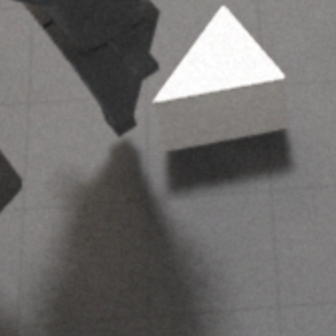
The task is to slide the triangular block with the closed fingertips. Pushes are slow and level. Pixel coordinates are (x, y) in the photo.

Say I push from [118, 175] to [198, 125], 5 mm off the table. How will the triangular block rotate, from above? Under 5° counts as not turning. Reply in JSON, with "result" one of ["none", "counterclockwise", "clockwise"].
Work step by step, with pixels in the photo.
In the photo, it goes mostly right.
The center of mass is at [224, 87]. Projected to the push's height, it's at [227, 107].
The push's line passes through the center of mass.
Pushing right, through the center of mass, slides it with almost no turn.
Answer: {"result": "none"}
